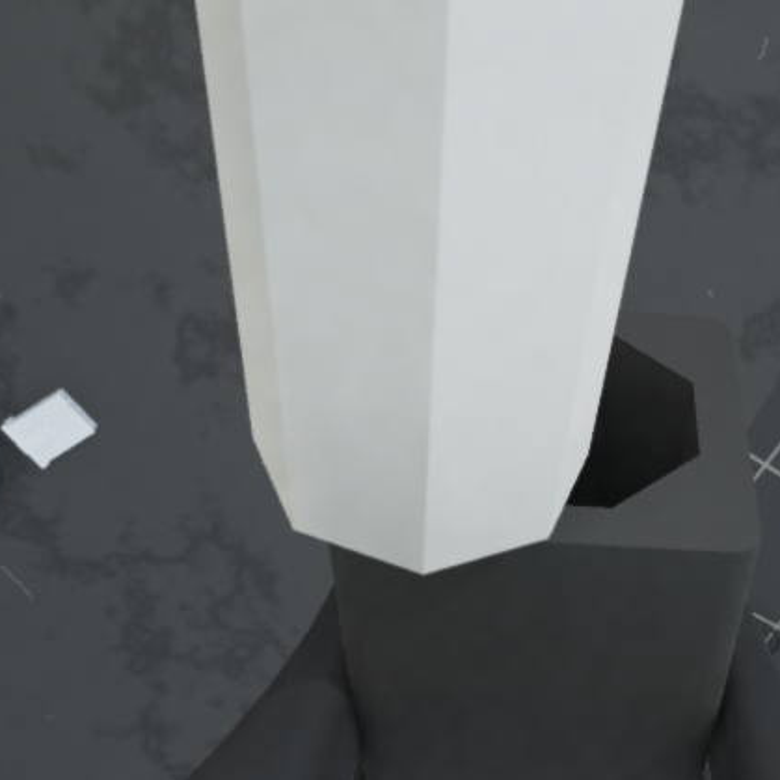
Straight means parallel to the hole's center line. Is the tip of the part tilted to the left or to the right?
The tip is tilted to the left.

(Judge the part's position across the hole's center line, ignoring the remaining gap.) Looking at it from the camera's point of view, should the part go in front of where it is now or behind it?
behind

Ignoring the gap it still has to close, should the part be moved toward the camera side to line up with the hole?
No

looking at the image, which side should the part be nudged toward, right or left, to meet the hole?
right

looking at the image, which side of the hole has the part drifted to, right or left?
left

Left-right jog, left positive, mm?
-8.7 mm

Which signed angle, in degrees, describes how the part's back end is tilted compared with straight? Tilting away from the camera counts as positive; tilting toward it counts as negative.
-6°

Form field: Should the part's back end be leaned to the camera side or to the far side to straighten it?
The back end should be leaned 6° to the far side.

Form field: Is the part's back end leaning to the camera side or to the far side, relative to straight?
The back end leans 6° to the camera side.
